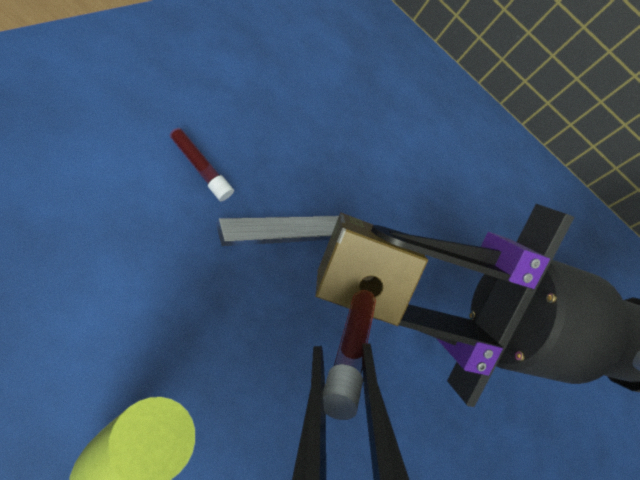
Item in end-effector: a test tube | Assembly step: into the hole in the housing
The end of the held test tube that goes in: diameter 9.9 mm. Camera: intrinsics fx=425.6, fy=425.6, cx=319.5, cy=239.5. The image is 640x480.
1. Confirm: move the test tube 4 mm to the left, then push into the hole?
Not yet. That move goes the wrong way. Swing the test tube's tail end 15.9 deg to the right and 12.8 deg nearer to the camera, pivoting on its leading end. Shift the test tube 4 mm to the right. Then guide it straight in.
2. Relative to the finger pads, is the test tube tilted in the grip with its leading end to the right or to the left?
Right
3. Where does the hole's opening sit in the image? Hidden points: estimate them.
(370, 287)
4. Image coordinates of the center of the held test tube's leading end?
(364, 298)
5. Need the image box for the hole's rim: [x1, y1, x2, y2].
[359, 276, 382, 298]
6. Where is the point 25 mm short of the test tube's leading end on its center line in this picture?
(354, 339)
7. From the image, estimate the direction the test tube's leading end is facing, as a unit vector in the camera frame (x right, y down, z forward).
[0.23, -0.49, 0.84]
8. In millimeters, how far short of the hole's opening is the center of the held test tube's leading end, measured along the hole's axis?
12 mm
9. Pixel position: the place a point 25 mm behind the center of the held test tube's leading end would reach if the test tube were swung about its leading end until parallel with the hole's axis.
(370, 323)
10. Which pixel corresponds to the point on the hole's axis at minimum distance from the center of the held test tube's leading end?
(373, 297)
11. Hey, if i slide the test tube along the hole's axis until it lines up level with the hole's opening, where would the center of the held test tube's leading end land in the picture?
(362, 288)
